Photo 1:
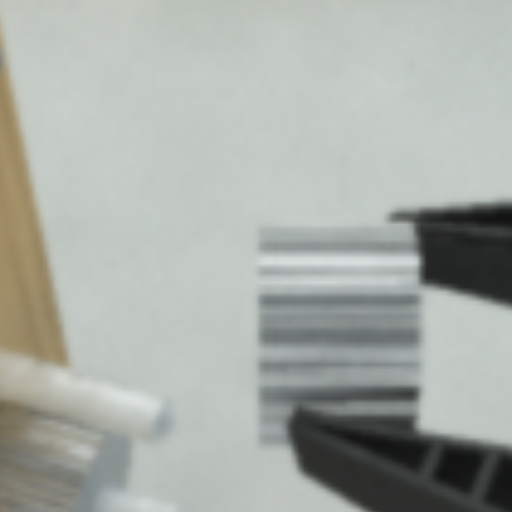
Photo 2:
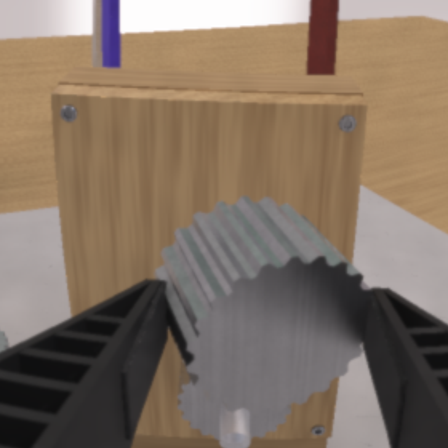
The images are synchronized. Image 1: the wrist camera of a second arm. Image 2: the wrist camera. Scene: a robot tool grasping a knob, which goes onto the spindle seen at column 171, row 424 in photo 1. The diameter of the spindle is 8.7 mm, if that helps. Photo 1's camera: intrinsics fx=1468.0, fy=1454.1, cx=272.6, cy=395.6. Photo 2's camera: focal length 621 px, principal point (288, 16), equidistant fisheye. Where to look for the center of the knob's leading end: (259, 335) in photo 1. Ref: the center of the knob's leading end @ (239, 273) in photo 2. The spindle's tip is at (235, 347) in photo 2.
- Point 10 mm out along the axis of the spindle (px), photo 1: (224, 439)
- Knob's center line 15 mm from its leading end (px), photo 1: (355, 335)
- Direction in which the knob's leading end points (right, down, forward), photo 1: [-1.00, 0.00, 0.00]
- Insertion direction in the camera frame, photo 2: [-0.07, -0.16, 0.98]
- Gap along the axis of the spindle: 16.6 mm
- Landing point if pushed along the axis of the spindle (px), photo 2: (239, 234)
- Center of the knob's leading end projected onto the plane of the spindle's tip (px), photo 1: (160, 308)
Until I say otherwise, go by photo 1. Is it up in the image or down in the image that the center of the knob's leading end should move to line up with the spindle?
Down
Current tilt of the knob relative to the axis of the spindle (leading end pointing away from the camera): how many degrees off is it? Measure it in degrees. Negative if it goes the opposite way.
-11
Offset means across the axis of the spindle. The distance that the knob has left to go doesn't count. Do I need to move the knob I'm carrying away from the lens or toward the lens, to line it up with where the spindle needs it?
I need to move it away from the lens.
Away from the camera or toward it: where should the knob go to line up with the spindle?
Away from it
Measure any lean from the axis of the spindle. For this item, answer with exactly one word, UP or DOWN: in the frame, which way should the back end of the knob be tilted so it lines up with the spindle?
DOWN
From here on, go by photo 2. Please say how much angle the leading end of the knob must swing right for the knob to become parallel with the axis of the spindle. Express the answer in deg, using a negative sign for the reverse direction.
+19
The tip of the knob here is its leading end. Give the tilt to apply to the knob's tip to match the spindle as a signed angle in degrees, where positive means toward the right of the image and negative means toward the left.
+19°
